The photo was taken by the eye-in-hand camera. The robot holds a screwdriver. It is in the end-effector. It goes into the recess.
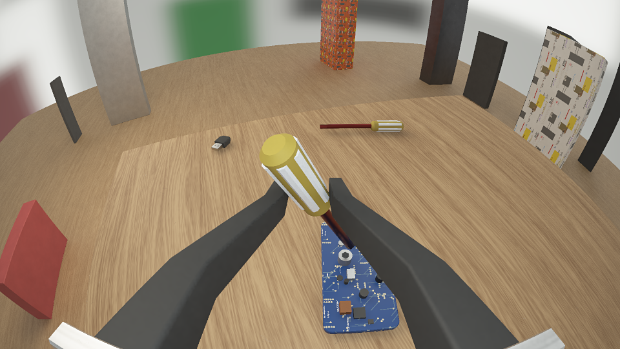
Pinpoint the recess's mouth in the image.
[345, 255]
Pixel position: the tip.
[350, 245]
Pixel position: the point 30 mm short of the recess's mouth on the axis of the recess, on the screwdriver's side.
[350, 234]
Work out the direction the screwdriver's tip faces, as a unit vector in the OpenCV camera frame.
[0.35, 0.52, 0.78]
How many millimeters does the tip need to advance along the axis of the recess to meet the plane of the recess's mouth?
11.7 mm
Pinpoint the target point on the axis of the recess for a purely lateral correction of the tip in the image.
[347, 247]
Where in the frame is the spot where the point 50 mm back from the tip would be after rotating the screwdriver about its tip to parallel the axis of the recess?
[359, 204]
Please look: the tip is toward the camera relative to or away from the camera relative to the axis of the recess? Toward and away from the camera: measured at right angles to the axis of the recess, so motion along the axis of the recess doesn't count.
Away
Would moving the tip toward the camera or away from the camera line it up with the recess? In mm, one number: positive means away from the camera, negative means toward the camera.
-2.4
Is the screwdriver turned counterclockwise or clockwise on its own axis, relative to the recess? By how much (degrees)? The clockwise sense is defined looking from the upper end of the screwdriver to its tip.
Hard to tell from this view: probably between 14 deg clockwise and 21 deg counterclockwise. I'd look again from closer, or from another side.
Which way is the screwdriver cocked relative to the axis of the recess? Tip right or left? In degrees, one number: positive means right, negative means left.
16
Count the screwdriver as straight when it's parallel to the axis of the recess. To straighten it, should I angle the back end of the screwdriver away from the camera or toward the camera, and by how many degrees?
Away from the camera, 21 degrees
